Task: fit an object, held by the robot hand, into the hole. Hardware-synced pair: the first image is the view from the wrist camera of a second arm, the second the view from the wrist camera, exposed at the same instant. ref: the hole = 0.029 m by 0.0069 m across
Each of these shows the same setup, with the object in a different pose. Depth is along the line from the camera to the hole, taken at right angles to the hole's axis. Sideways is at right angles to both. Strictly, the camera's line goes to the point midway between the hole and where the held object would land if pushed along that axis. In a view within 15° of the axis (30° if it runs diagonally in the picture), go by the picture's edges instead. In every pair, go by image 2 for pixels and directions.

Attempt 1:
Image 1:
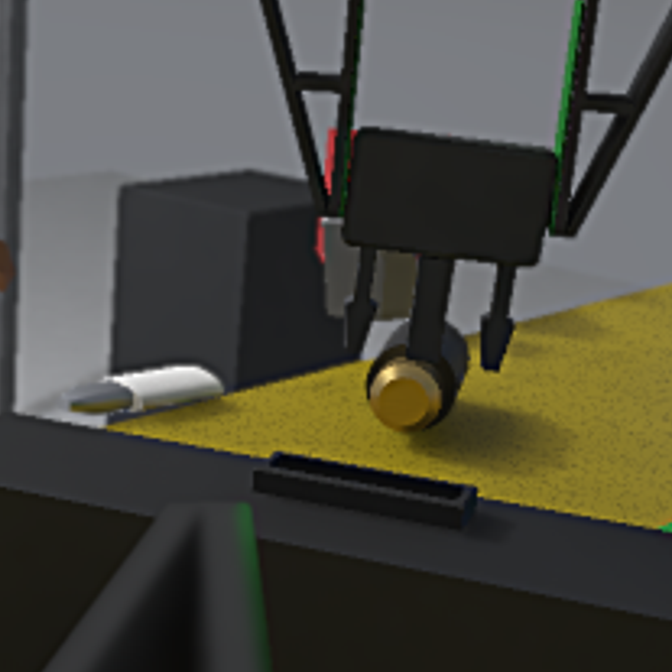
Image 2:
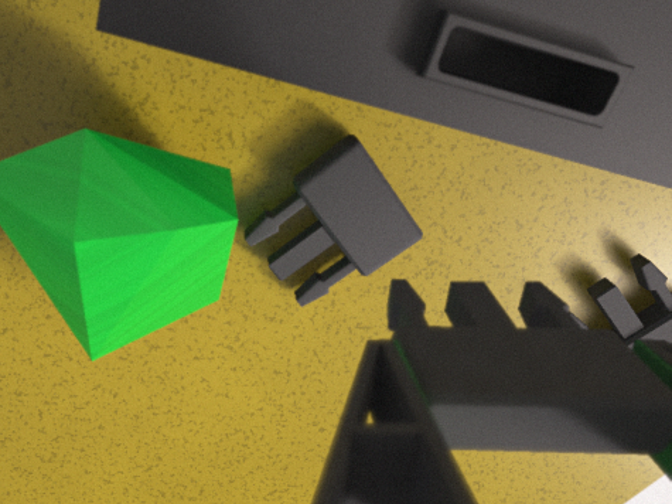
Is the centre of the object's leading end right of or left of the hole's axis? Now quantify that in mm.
Left, 7.3 mm
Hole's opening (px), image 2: [529, 72]
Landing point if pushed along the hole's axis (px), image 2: [444, 271]
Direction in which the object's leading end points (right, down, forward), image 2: [0.04, -0.52, 0.85]
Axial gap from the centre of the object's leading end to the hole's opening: 9.9 mm

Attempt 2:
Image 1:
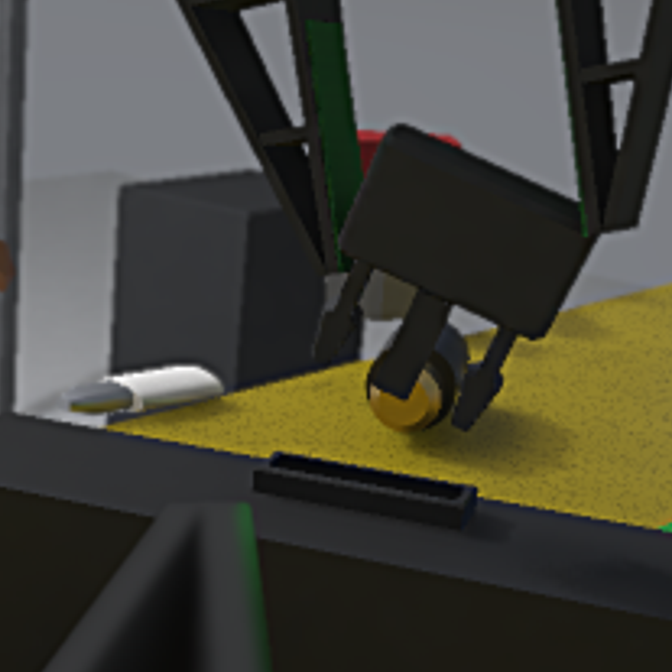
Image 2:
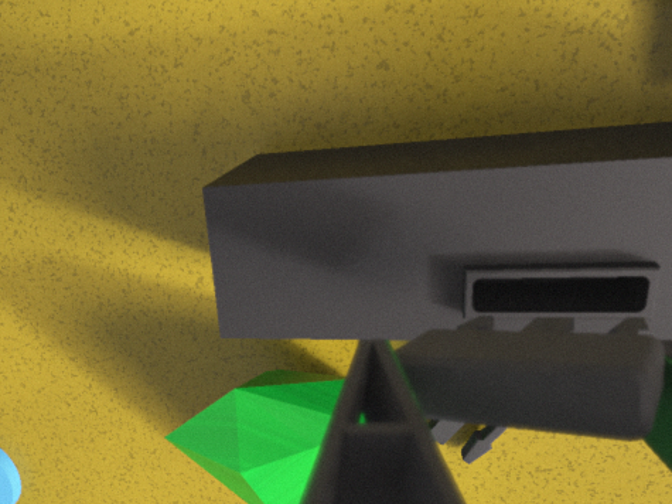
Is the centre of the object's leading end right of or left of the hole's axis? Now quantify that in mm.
Left, 2.7 mm
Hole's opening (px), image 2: [556, 295]
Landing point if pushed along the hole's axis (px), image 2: [543, 304]
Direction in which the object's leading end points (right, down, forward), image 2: [0.61, -0.22, 0.76]
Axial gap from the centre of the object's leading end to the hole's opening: 13.7 mm

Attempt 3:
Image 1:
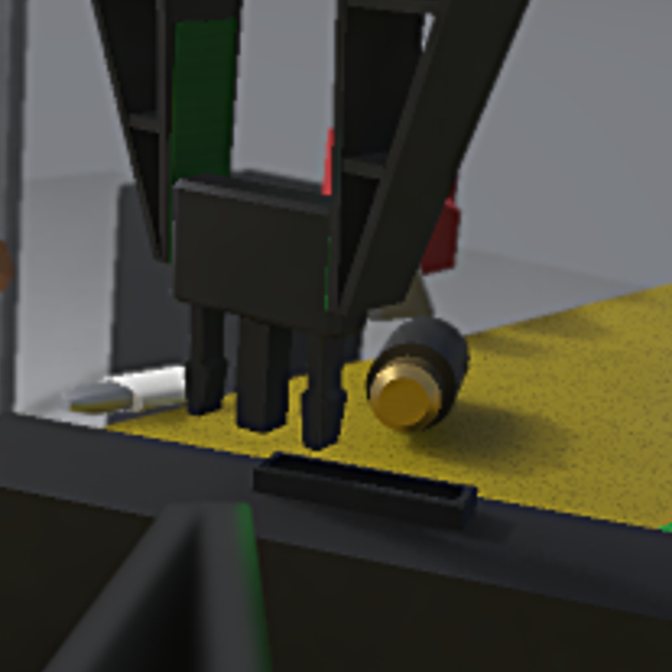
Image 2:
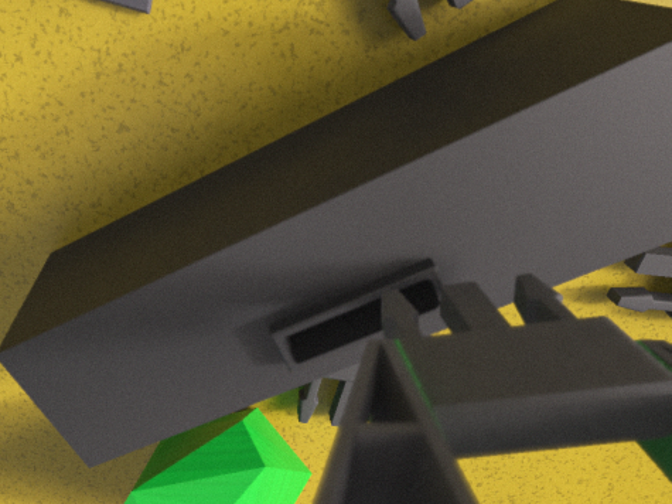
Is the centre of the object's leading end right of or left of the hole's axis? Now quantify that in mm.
Right, 16.7 mm
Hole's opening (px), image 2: [359, 323]
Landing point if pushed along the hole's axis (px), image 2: [447, 283]
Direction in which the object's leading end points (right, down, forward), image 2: [0.00, -0.50, 0.87]
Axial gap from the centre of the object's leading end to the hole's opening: 5.0 mm

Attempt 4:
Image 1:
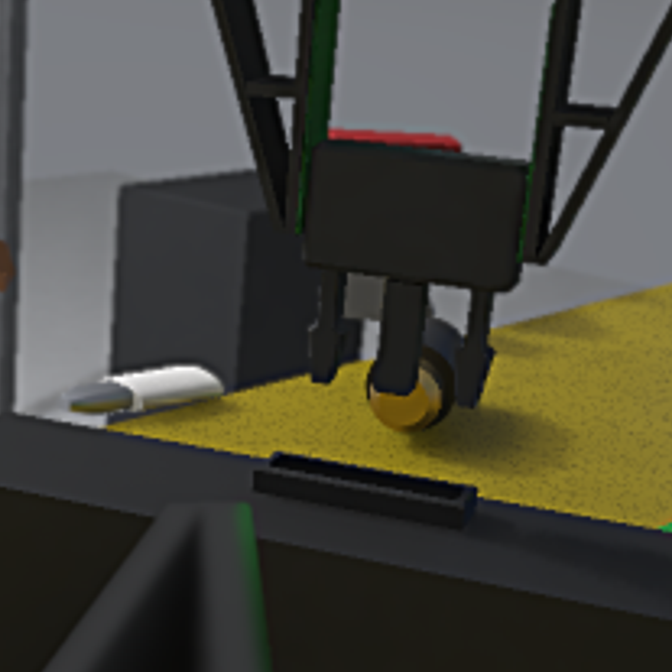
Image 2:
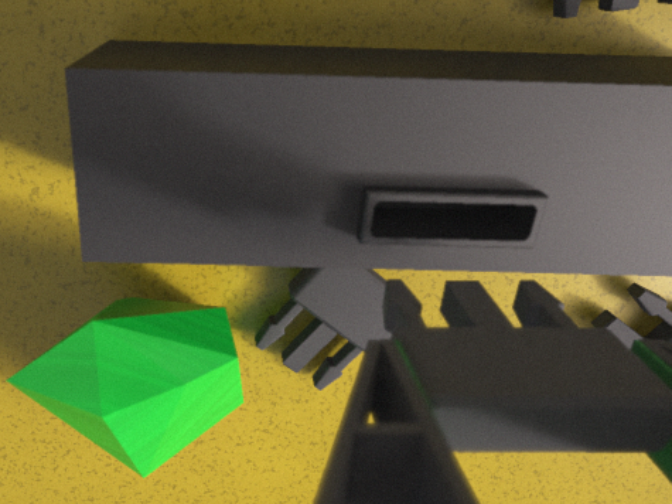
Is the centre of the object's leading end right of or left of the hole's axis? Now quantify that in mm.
Left, 1.0 mm
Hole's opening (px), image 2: [453, 221]
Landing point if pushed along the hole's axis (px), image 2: [438, 267]
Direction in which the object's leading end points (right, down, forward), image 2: [0.01, -0.52, 0.85]
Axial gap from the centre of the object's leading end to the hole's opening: 11.1 mm

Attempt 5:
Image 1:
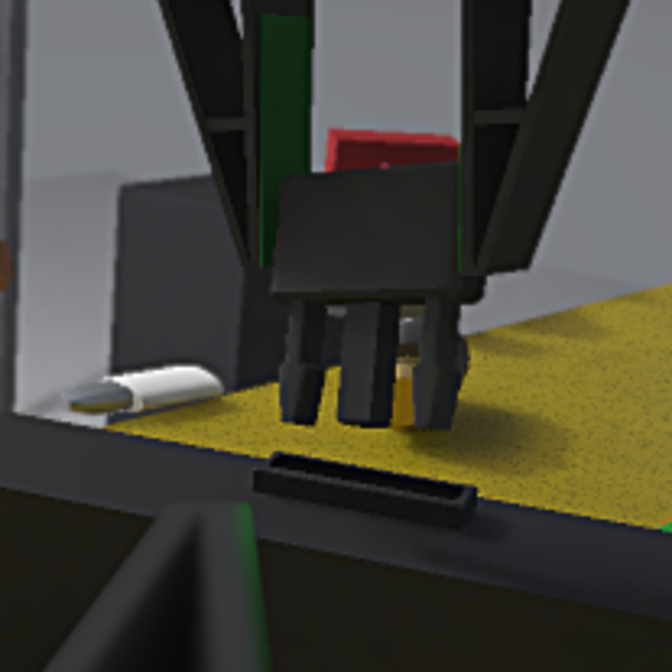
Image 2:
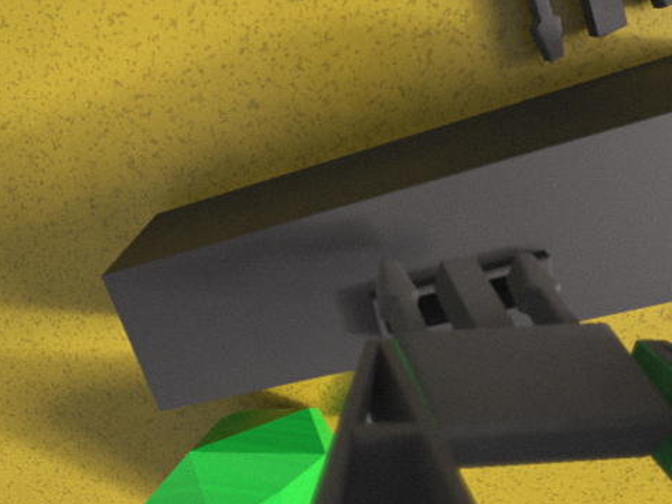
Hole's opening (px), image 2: [462, 303]
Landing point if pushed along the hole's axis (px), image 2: [441, 249]
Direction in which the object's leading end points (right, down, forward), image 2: [-0.07, -0.69, 0.72]
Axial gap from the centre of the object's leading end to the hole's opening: 11.2 mm

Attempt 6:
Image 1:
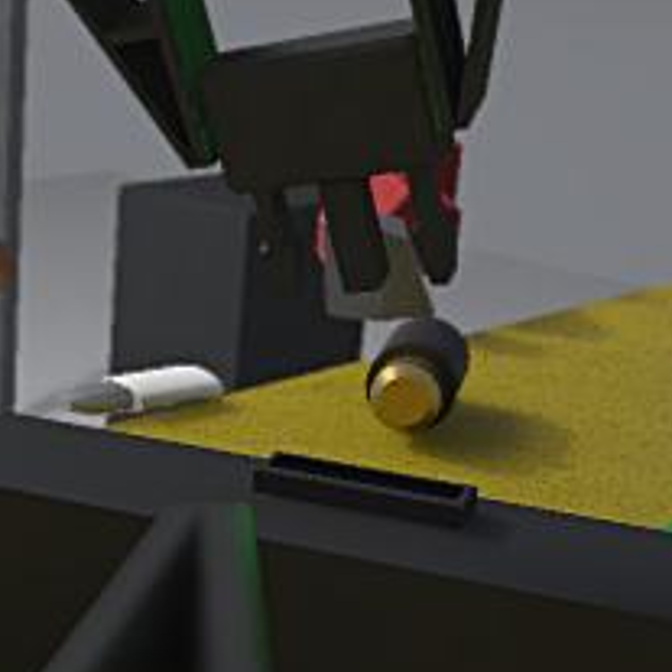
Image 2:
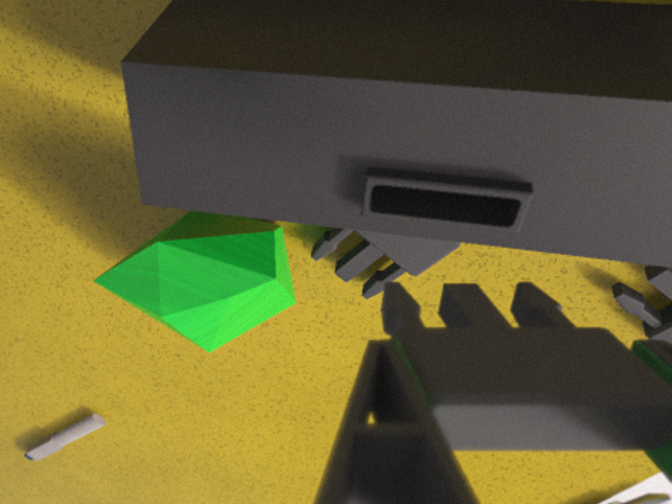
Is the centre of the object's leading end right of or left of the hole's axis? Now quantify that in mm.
Right, 2.6 mm
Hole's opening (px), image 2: [442, 206]
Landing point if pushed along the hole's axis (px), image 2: [455, 201]
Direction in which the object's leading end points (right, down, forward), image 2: [0.00, -0.50, 0.87]
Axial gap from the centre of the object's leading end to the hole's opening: 29.1 mm
